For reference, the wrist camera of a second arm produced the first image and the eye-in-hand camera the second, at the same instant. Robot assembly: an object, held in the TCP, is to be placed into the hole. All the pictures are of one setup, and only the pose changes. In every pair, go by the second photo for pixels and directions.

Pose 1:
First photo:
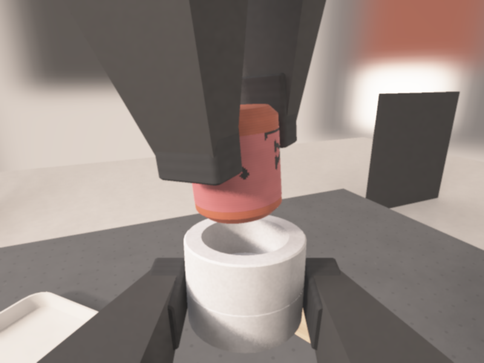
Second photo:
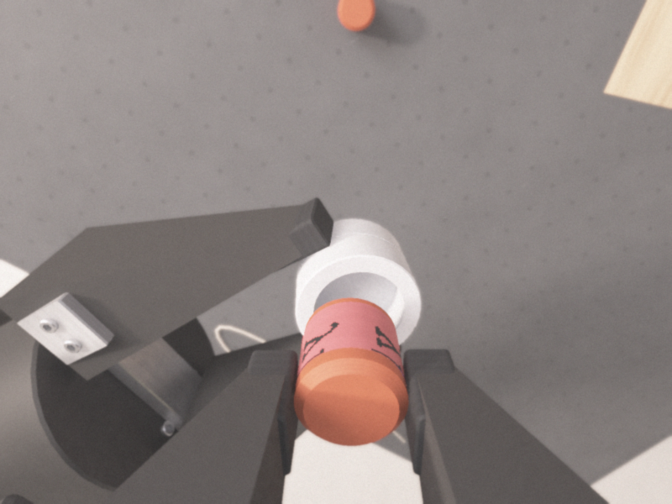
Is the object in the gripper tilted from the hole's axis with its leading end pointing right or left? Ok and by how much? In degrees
Right, 4 degrees
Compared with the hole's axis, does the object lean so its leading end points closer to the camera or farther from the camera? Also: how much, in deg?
Farther, 3 degrees
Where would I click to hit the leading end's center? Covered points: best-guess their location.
(350, 332)

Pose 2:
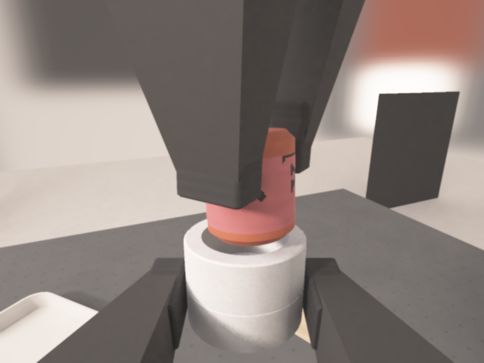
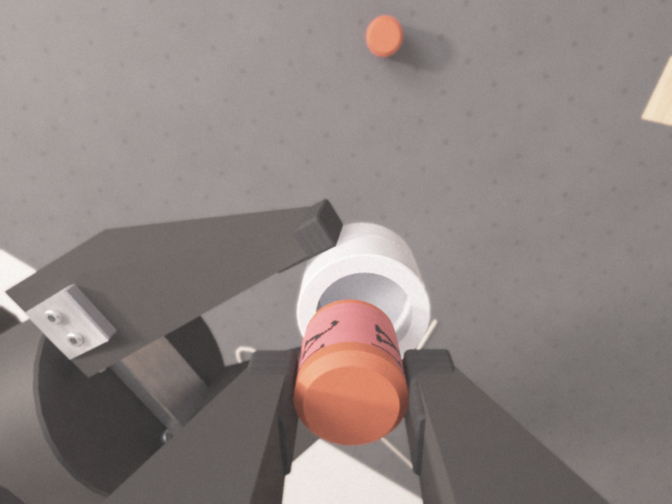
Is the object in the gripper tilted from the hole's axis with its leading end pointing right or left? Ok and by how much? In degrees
0 degrees
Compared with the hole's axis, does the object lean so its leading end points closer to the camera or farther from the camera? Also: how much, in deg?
Farther, 3 degrees
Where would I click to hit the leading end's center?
(350, 336)

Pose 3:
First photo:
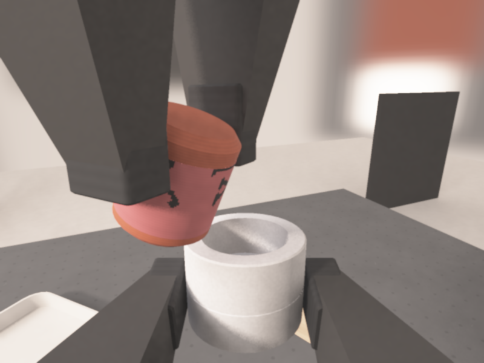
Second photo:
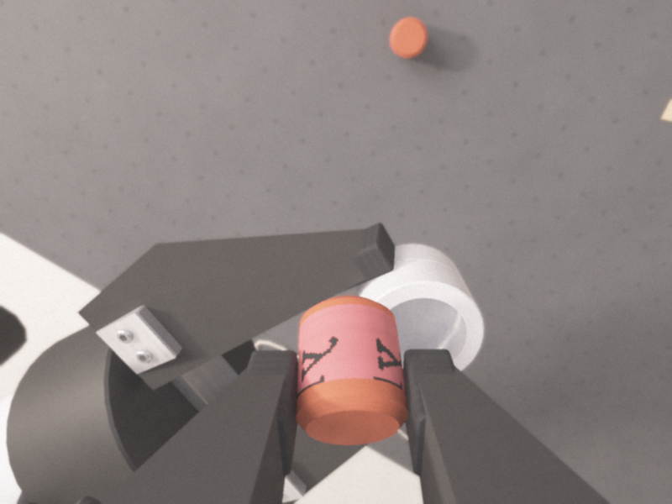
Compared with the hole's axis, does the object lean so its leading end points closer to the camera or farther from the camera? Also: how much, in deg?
Closer, 23 degrees
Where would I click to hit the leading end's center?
(347, 318)

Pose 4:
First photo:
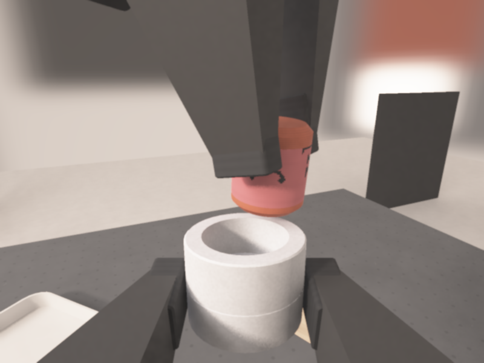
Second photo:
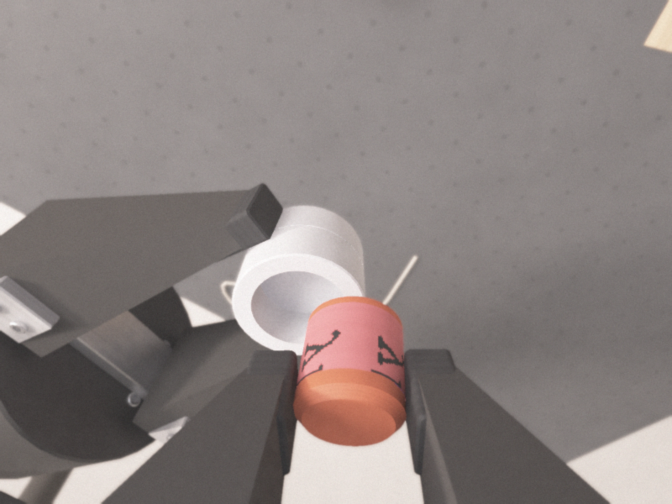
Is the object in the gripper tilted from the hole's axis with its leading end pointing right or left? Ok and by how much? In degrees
Right, 4 degrees
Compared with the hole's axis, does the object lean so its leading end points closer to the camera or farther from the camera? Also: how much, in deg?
Closer, 7 degrees
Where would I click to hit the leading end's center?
(355, 322)
